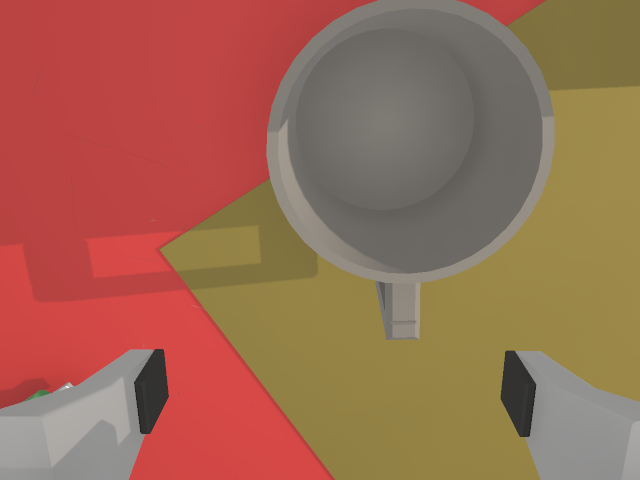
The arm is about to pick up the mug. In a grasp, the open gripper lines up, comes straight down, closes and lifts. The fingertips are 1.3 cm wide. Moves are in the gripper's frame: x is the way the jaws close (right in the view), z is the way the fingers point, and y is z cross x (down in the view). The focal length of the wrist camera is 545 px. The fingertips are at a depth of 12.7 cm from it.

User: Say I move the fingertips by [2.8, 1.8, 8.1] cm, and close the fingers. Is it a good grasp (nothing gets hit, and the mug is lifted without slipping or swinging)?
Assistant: Yes.

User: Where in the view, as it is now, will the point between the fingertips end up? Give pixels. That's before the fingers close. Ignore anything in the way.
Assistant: [406, 302]

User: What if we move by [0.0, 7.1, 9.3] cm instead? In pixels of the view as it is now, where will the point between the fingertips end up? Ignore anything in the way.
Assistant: [333, 402]

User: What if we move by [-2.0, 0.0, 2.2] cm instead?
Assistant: [259, 330]

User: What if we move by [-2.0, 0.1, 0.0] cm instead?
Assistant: [248, 378]

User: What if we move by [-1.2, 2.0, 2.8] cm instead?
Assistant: [291, 382]

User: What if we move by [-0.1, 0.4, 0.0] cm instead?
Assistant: [328, 390]

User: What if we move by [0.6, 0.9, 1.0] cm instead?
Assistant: [357, 384]

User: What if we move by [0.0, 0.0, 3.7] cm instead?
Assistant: [333, 306]
